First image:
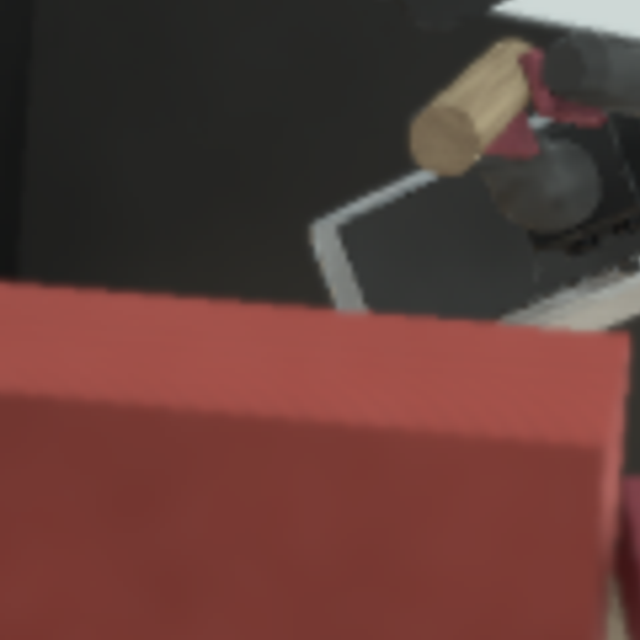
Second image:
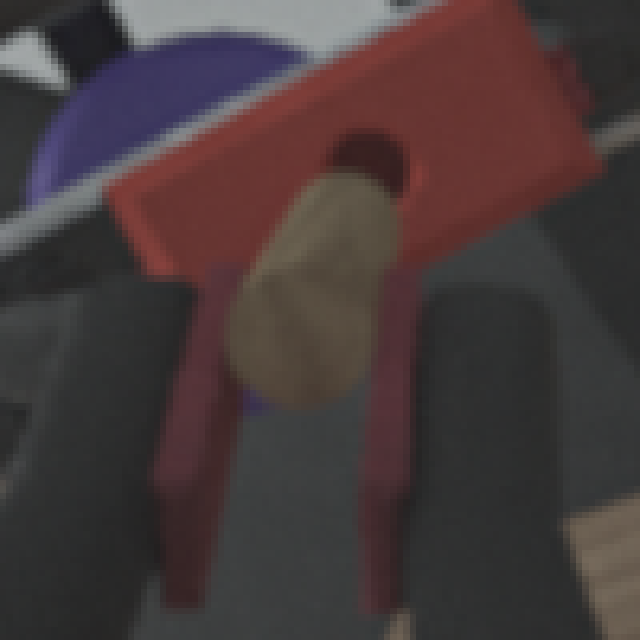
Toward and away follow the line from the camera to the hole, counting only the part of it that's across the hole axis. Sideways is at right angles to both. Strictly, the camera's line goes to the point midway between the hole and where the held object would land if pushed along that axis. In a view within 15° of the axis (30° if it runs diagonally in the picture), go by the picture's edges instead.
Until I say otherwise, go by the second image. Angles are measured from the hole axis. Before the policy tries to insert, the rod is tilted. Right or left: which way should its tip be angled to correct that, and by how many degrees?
Left, 2 degrees
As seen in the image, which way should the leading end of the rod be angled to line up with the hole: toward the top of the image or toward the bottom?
bottom
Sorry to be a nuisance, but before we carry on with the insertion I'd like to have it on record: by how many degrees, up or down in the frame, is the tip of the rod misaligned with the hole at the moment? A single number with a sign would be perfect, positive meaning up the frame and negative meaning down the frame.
+5°
